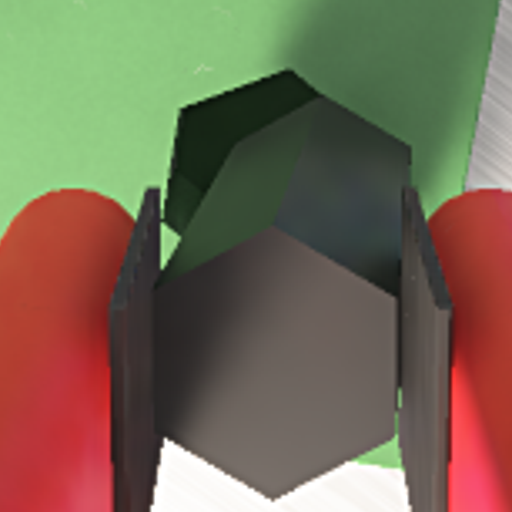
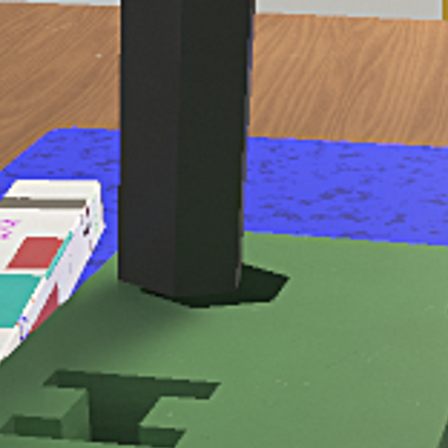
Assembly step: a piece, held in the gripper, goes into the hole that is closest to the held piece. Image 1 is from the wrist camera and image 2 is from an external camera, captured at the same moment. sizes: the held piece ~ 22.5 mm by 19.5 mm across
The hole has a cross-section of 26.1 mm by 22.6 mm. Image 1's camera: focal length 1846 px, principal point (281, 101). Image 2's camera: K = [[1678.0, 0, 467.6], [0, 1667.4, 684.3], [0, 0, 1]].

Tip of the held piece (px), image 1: (322, 194)
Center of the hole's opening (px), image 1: (269, 182)
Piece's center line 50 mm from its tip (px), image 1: (284, 323)
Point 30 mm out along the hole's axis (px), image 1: (267, 252)
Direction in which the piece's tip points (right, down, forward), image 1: [0.09, -0.17, 0.98]
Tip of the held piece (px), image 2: (180, 274)
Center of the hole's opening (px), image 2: (215, 283)
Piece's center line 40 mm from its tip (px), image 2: (188, 26)
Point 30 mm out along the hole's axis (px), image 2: (207, 99)
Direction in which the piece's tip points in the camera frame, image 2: [-0.12, 0.84, 0.53]
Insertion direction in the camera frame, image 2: [-0.03, 0.85, 0.52]
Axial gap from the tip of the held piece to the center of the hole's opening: 1.1 mm
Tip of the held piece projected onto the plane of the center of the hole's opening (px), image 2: (181, 280)
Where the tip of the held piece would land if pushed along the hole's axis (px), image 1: (322, 192)
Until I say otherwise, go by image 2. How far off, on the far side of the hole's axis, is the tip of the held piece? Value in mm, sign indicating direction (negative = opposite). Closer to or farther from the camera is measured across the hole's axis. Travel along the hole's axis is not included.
1.8
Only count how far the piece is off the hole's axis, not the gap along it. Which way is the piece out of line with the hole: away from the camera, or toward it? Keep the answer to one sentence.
It is out of line away from the camera.
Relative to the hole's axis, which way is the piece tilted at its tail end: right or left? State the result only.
Right
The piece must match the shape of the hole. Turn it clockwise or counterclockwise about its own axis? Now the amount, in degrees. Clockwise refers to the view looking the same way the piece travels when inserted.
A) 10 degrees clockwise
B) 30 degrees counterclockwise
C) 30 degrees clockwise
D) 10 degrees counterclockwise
A
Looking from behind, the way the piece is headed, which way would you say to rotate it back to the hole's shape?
Clockwise.
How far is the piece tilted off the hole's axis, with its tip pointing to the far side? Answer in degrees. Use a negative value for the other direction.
1
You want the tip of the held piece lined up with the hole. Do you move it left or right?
Right
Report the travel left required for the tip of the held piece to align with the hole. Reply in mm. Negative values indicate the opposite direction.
-5.7
